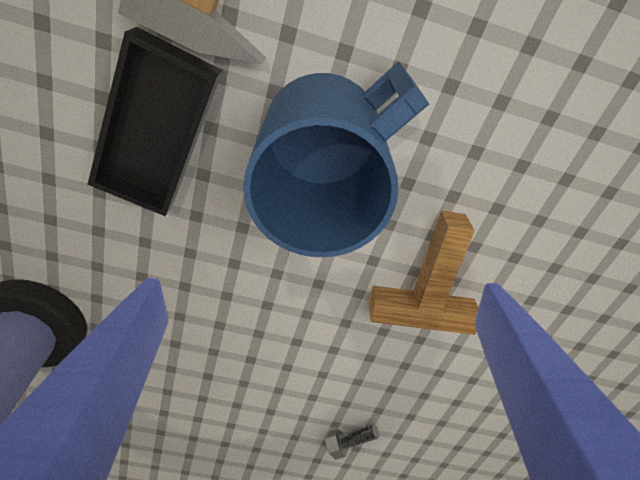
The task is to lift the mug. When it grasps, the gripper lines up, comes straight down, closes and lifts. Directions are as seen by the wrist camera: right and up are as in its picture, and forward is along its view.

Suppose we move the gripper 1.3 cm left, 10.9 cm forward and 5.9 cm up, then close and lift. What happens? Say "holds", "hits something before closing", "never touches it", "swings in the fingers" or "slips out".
hits something before closing

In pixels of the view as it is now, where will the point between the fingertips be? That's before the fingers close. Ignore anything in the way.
[297, 167]

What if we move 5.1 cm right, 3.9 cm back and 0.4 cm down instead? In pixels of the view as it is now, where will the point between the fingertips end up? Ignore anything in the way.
[553, 345]

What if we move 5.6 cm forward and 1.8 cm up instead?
[321, 241]
